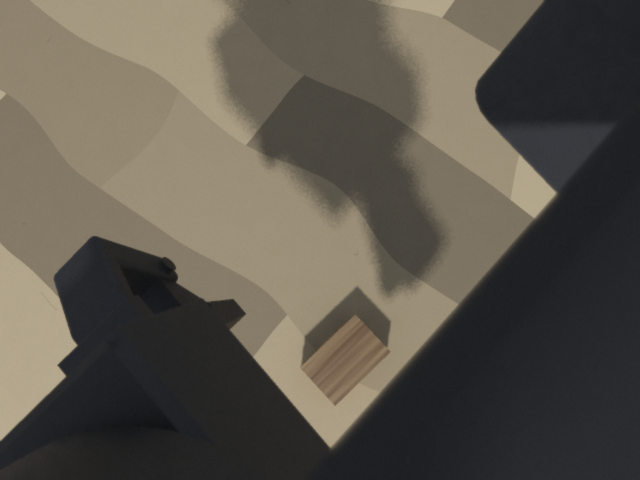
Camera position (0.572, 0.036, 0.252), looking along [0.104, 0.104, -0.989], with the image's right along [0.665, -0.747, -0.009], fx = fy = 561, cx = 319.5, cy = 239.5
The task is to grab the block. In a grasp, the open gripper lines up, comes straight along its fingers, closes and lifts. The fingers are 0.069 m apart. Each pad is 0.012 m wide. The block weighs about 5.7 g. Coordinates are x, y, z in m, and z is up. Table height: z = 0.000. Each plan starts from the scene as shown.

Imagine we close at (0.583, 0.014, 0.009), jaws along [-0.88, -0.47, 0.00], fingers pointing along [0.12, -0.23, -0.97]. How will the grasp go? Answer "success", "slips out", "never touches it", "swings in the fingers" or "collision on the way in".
slips out

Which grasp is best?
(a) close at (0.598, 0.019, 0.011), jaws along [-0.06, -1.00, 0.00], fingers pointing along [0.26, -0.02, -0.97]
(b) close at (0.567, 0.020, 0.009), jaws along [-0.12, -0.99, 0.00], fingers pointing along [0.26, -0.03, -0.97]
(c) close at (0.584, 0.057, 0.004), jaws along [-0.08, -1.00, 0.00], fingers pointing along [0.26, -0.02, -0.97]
(b)

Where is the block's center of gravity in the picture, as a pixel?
(344, 358)

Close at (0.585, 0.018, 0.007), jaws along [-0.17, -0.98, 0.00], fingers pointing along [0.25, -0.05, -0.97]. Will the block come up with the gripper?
Yes.

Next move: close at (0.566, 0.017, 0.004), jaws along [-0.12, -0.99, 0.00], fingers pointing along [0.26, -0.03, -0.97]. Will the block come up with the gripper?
Yes

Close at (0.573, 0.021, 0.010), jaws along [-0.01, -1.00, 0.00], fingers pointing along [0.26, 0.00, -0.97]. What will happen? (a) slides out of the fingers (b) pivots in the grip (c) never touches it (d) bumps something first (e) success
e

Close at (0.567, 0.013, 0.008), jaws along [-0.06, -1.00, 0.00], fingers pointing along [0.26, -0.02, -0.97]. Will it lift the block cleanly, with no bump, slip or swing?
Yes.

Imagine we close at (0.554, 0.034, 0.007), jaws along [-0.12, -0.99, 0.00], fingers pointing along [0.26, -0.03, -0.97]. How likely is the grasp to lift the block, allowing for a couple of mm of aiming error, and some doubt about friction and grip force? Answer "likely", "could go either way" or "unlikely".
could go either way

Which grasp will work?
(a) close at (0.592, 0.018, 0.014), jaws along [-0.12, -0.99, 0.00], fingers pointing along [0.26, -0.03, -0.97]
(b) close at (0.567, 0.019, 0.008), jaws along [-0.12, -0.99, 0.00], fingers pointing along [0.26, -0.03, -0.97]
(b)
